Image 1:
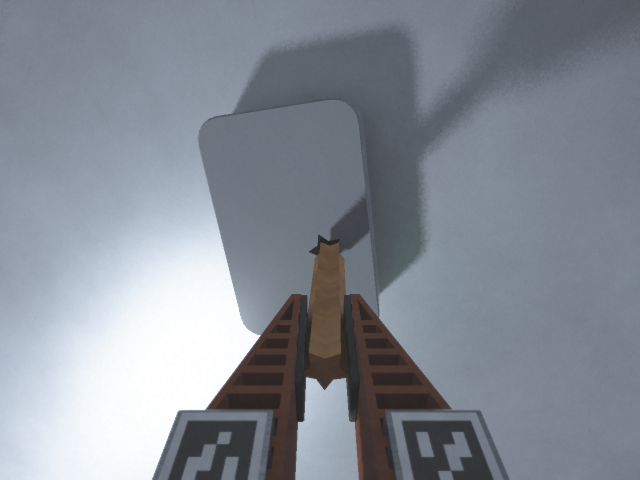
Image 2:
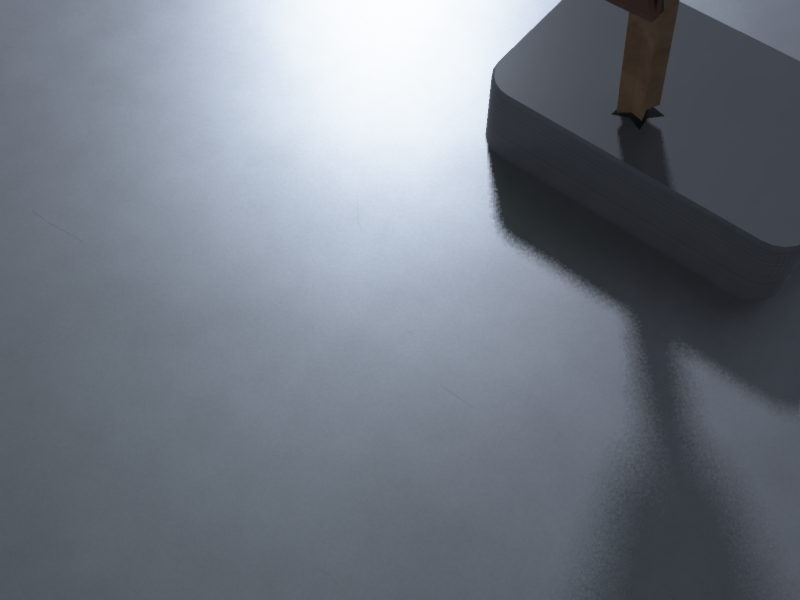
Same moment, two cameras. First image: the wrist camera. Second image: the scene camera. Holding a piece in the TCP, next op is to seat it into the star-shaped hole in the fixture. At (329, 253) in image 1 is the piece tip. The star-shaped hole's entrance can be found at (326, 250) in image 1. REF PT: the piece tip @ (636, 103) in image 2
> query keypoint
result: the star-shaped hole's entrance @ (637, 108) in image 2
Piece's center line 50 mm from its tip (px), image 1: (326, 323)
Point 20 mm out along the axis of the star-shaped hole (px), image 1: (319, 269)
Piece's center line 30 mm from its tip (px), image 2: (647, 29)
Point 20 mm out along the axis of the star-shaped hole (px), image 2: (652, 59)
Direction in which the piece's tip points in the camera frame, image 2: [0.11, 0.47, 0.88]
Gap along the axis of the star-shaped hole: 0.38 cm
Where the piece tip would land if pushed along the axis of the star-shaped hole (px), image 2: (633, 112)
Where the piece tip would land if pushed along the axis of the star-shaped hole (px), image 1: (330, 250)

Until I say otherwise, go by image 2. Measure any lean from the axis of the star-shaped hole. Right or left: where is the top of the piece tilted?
left

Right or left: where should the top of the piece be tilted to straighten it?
right

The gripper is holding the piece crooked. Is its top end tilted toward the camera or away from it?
toward

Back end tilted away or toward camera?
toward

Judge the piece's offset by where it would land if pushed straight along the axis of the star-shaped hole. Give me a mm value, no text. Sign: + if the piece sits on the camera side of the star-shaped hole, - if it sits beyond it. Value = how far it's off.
1.7

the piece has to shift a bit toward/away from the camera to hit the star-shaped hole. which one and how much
away, 1.7 mm

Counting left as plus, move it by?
-0.7 mm

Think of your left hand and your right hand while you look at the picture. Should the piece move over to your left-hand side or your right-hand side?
It should move over to the right-hand side.

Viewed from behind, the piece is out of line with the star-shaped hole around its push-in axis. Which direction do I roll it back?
Clockwise

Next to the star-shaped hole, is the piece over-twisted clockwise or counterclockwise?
counterclockwise

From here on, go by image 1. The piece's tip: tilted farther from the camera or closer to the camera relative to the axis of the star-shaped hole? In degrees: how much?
0°
